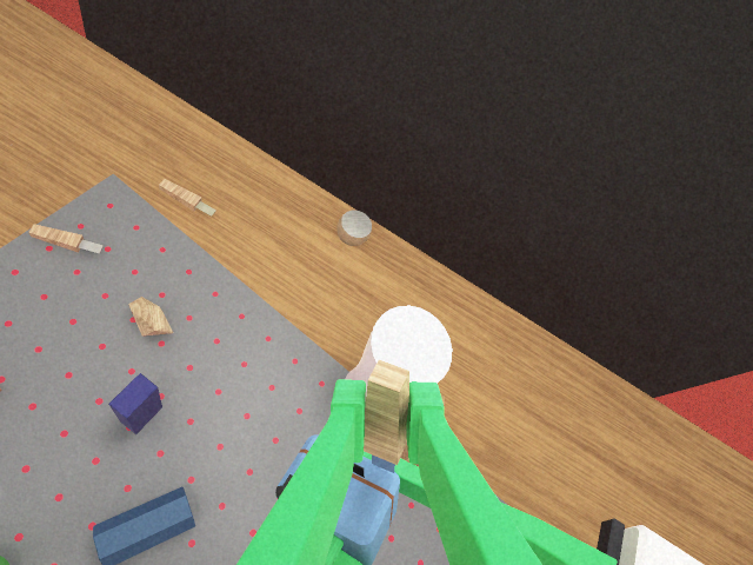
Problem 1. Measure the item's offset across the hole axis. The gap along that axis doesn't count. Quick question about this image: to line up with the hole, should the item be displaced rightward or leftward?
It should be displaced leftward.

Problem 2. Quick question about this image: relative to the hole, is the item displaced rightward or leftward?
It's displaced rightward.

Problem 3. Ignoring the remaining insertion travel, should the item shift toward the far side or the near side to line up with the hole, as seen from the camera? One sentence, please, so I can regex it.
It should shift toward the far side.

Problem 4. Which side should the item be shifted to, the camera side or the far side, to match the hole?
The far side, 1 mm.
